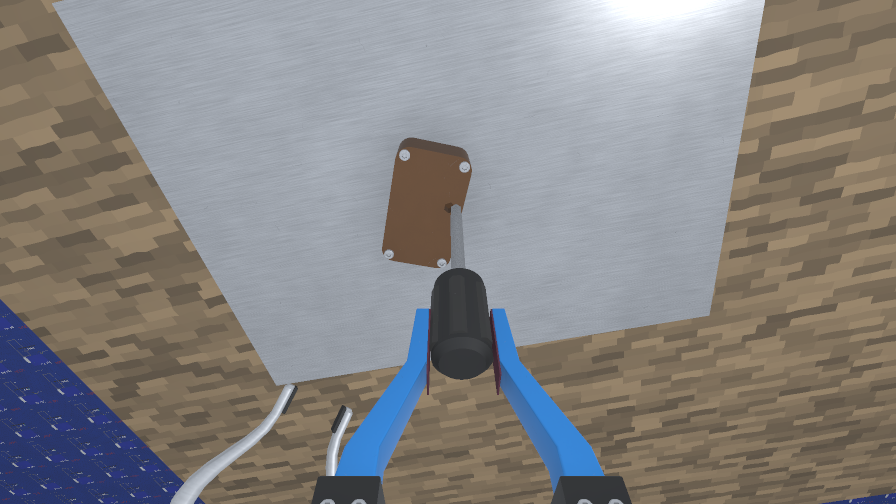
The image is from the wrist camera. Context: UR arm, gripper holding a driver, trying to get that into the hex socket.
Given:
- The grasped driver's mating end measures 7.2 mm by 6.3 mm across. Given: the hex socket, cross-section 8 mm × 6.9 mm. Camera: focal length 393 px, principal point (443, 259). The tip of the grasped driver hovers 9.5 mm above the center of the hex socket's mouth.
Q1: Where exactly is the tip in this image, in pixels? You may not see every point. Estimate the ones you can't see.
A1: (455, 208)
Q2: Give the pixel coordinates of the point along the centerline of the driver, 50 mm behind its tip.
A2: (457, 252)
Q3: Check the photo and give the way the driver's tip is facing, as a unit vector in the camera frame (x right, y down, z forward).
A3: [0.01, -0.58, 0.82]
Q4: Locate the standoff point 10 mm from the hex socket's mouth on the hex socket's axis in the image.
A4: (450, 213)
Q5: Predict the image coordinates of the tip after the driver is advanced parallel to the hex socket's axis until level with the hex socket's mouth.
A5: (455, 203)
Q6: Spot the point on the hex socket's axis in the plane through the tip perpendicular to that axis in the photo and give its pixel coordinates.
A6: (450, 213)
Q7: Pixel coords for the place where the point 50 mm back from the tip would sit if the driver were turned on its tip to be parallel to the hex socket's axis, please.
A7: (460, 244)
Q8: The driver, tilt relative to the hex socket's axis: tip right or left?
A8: right
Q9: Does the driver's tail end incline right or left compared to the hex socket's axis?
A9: left
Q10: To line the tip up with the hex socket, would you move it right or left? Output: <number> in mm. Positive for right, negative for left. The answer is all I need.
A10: -4.0
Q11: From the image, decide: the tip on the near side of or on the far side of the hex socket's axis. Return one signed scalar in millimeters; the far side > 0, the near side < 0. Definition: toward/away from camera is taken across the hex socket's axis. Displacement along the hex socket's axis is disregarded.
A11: -2.9
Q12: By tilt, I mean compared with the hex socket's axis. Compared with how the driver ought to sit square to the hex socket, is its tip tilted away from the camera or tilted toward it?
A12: Toward it
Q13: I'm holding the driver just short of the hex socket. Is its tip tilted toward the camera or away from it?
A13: Toward the camera.
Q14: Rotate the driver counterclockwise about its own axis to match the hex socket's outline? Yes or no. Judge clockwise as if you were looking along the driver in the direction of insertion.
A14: no
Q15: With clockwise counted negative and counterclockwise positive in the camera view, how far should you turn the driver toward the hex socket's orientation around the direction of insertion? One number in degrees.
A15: -12°
